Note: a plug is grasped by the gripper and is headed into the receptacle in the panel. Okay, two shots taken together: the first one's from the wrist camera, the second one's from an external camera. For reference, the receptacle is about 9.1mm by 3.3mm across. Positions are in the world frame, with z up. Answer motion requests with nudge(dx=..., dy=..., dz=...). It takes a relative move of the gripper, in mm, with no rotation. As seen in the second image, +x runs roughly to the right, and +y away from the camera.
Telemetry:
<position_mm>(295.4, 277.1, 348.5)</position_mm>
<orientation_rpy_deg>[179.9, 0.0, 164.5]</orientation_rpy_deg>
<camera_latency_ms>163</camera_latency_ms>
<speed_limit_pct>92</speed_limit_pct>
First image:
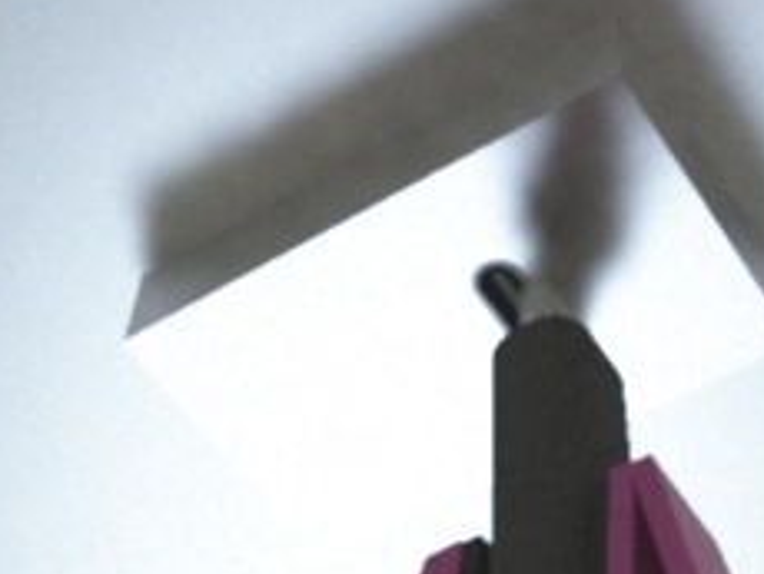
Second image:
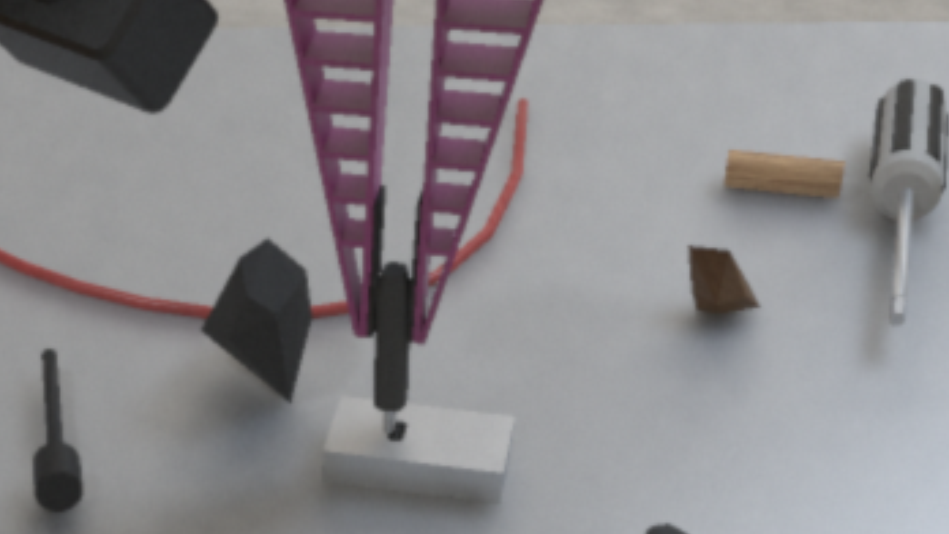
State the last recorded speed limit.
92%
